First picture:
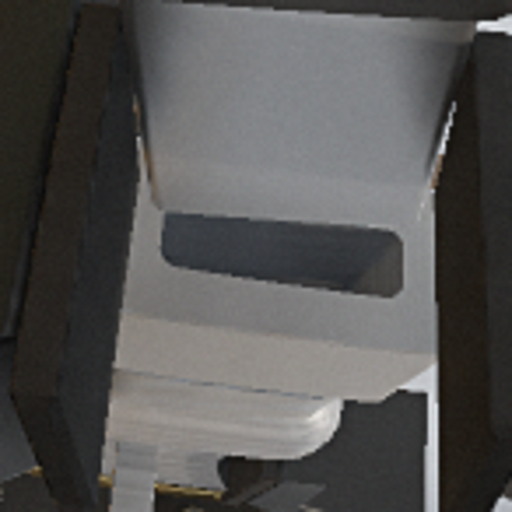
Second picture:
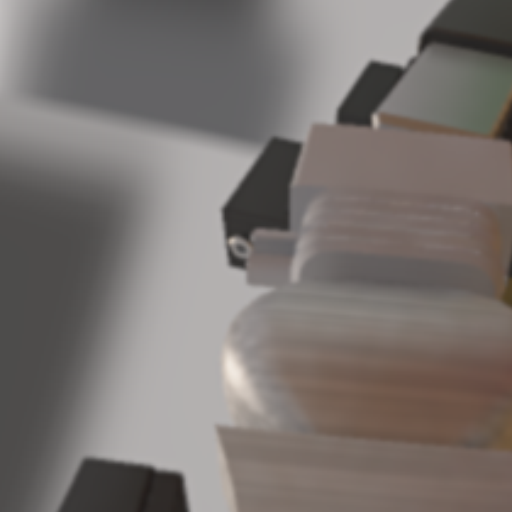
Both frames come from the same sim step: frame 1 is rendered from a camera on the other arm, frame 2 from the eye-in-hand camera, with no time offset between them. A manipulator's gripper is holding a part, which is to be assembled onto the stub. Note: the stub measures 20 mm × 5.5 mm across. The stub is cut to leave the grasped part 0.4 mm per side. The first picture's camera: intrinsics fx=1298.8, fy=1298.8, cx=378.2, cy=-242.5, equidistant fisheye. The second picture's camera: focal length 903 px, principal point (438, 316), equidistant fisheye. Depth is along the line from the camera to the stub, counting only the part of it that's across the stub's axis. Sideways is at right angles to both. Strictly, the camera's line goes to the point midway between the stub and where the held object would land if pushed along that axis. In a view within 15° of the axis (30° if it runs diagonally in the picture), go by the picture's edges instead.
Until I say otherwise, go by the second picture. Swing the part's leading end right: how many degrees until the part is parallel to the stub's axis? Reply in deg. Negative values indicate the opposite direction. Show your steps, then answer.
Leading end at (407, 175)
50 mm back along its center line: (384, 417)
If it were straight, that would be at (274, 396)
The difference has a component of 104.4 px right
At about 9.26 px/mm, that's 104.4 / 9.26 = 11.3 mm
Its tail end leans asin(11.3 / 50) = 13° that way, so its leading end points left
Final answer: 13
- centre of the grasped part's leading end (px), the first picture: (285, 249)
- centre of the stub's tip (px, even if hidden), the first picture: (286, 194)
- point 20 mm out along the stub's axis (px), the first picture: (281, 280)
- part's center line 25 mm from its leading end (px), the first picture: (218, 327)
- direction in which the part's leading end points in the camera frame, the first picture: [0.32, -0.63, -0.70]
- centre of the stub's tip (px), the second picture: (428, 141)
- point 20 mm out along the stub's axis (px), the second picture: (390, 203)
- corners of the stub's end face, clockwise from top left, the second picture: (377, 122), (482, 145), (480, 161), (376, 138)
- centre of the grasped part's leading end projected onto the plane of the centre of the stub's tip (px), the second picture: (427, 142)
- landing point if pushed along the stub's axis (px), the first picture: (288, 197)
